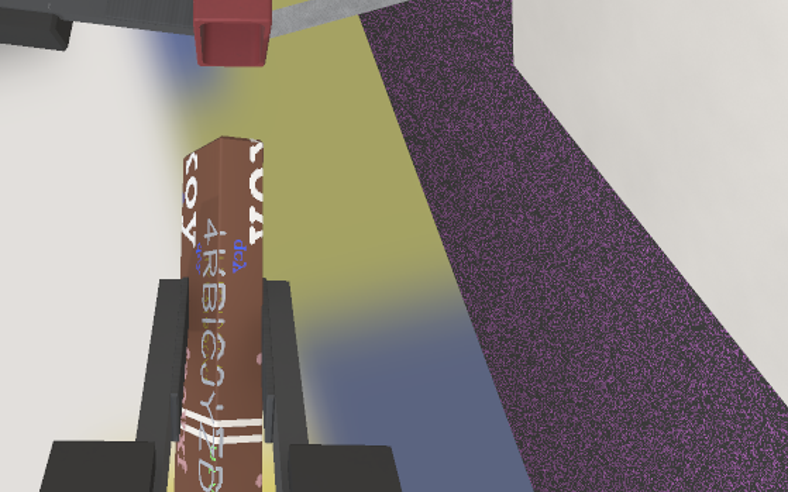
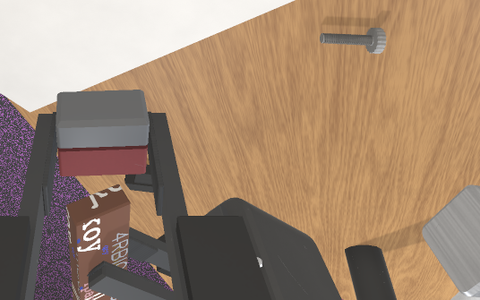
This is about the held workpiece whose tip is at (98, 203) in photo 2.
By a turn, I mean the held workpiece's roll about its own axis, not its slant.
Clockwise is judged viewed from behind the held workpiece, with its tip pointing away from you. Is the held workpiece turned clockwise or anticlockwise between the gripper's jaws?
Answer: clockwise
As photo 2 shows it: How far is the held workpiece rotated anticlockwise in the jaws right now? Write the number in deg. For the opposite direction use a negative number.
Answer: 23
